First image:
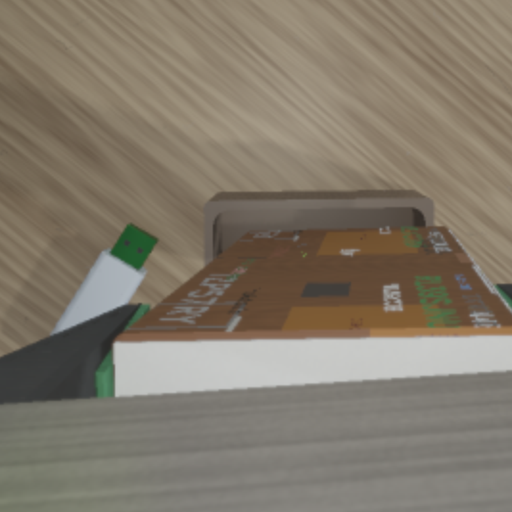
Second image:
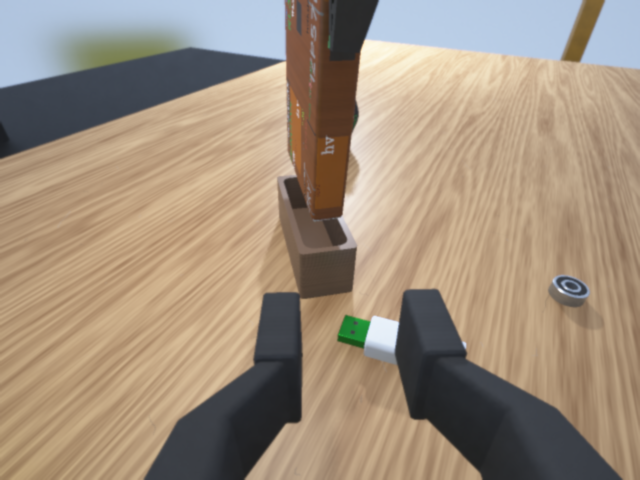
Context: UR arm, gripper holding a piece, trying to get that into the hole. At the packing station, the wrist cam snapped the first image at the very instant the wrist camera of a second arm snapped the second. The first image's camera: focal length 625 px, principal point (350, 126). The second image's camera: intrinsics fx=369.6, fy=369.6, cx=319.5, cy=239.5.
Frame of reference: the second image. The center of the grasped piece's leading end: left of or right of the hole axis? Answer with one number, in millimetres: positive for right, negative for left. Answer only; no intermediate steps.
0.2
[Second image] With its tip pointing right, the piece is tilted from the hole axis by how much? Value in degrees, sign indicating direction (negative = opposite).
-1
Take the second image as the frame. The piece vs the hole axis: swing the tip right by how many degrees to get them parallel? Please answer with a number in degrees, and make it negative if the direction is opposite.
1
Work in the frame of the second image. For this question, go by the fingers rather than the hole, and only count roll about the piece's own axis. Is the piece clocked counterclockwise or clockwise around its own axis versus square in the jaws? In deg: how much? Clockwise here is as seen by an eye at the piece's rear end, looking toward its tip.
0 deg
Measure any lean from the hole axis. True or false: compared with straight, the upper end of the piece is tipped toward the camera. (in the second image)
True
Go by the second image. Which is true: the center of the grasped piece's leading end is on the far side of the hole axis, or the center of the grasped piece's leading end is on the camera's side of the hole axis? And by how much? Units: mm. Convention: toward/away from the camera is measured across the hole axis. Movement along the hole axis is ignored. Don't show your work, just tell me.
Far side, 8.0 mm
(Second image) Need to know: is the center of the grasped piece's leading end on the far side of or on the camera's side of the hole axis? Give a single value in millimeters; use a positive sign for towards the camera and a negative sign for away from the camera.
-8.0
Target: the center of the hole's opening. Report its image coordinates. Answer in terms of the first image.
(321, 240)
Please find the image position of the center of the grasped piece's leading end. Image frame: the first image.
(347, 252)
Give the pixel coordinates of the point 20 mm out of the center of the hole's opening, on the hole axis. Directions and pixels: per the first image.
(323, 252)
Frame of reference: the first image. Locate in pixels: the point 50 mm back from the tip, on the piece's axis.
(338, 293)
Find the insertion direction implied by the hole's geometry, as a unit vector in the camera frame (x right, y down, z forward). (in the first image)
[-0.09, 0.00, 1.00]
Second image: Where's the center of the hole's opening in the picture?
(311, 206)
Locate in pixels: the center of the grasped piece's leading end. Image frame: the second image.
(312, 181)
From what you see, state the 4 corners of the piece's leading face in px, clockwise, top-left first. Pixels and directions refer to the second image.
(288, 151), (310, 149), (341, 218), (314, 222)
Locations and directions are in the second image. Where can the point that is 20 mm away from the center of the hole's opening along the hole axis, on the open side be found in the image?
(312, 172)
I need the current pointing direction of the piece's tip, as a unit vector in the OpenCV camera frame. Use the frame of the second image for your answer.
[-0.04, 0.72, 0.70]
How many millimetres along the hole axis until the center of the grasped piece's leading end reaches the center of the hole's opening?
10.6 mm
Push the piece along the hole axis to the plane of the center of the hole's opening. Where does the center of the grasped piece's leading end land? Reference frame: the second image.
(312, 199)
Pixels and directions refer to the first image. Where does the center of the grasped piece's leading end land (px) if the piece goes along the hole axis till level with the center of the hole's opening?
(344, 245)
